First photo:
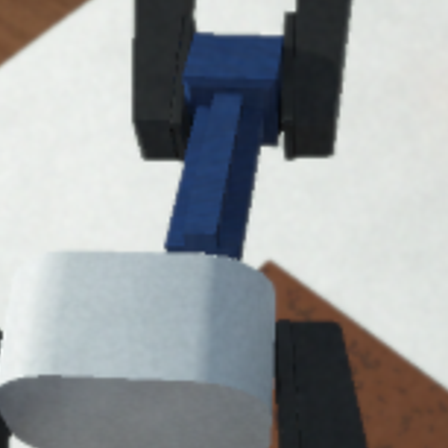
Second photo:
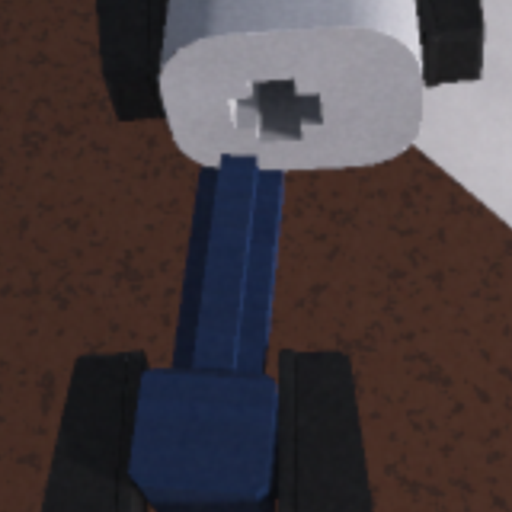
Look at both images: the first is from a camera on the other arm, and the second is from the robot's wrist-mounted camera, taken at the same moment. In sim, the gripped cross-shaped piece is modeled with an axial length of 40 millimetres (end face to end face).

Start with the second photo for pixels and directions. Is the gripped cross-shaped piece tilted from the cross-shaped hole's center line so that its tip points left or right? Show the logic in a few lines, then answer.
Tip at (242, 177)
30 mm back along its center line: (214, 411)
If it were straight, that would be at (233, 400)
The difference has a component of 20.0 px left
At about 9.37 px/mm, that's 20.0 / 9.37 = 2.1 mm
Its back end leans asin(2.1 / 30) = 4° that way, so its tip points right
=> Right
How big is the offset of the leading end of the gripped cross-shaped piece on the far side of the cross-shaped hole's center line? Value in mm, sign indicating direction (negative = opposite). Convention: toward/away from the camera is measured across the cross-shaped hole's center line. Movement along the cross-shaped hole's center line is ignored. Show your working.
The second photo: tip at (242, 177), cross-shaped hole at (276, 111)
The first photo: tip at (202, 257), cross-shaped hole at (164, 311)
Let g be the gap along the axis, d the offset away from the second photo's camera, and s the offset to the right in the second photo
s ≈ -3.9 mm
In the second photo it looks 8.0 mm out along the axis: 0.73 g + 0.68 d + 0.01 s = 8.0
In the first photo it looks 7.6 mm out along the axis: 0.87 g - 0.48 d - 0.13 s = 7.6
Solving: g = 9.2 mm, d = 1.9 mm
=> 1.9
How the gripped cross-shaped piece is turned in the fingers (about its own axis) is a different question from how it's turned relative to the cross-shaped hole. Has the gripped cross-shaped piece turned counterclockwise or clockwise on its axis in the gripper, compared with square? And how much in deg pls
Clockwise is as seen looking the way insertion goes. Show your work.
Across its tip, its midline runs from (202, 176) to (283, 179)
Square in the fingers, that would run from (201, 175) to (283, 180)
So it's rolled about 1° counterclockwise
=> 1 deg counterclockwise
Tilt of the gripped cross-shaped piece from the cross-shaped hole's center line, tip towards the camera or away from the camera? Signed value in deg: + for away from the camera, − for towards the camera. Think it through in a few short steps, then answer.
Tip at (242, 177)
30 mm back along its center line: (214, 411)
If it were straight, that would be at (233, 400)
The difference has a component of 13.9 px away from the camera
At about 4.17 px/mm, that's 13.9 / 4.17 = 3.3 mm
Its back end leans asin(3.3 / 30) = 6° that way, so its tip points towards the camera
=> -6
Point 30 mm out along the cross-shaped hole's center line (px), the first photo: (183, 130)
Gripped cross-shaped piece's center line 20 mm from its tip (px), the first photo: (223, 151)
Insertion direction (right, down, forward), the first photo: [-0.04, 0.87, -0.49]
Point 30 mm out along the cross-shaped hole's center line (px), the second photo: (272, 316)
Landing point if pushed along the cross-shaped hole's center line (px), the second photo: (245, 121)
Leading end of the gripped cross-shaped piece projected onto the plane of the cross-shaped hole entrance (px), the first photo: (197, 318)
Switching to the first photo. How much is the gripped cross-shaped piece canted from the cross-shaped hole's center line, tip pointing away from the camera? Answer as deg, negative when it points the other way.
-5
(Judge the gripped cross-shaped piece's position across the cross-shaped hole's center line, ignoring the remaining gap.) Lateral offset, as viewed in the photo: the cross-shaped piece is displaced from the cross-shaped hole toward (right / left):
Right
